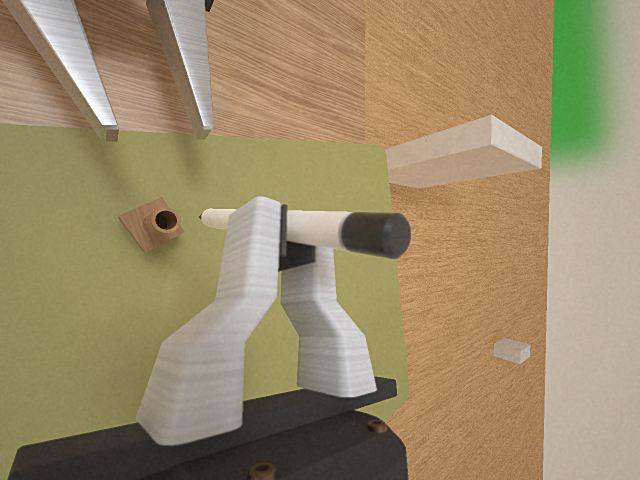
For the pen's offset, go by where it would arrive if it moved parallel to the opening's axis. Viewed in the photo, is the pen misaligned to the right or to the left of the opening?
Right
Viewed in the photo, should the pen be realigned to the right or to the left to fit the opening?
Left
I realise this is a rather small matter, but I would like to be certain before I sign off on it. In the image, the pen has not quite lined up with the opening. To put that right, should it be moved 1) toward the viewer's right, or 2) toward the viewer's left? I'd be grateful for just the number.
2
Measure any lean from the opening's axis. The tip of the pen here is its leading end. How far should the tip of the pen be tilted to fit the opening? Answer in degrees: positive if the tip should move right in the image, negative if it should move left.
+3°
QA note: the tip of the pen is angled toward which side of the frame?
Left
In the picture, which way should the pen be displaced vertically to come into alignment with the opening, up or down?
Down
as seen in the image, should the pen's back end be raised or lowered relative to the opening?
it should be raised.
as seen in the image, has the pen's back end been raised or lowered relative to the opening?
it's been lowered.
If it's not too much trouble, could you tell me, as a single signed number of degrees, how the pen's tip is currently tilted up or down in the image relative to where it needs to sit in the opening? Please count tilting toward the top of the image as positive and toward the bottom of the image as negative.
+5°
